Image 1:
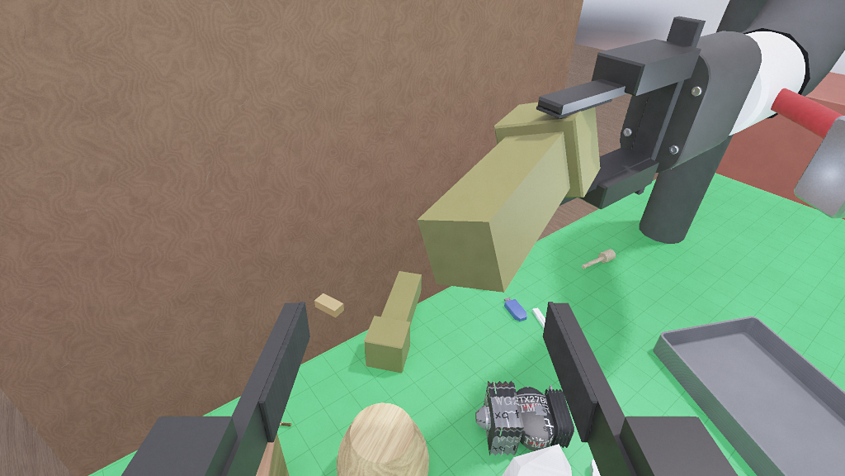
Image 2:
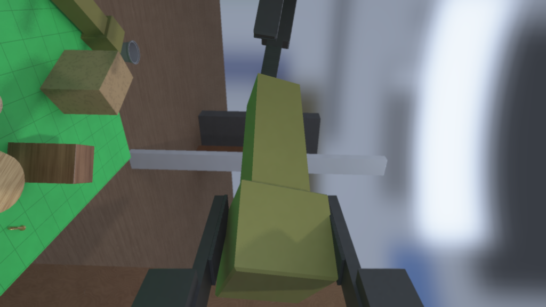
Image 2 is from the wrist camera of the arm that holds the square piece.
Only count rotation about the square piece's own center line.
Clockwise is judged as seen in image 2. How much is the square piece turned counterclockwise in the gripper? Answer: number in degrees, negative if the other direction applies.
-18.2

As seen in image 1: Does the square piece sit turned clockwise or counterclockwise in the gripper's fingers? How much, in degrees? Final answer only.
18.2 deg counterclockwise

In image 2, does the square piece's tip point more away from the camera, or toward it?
Away
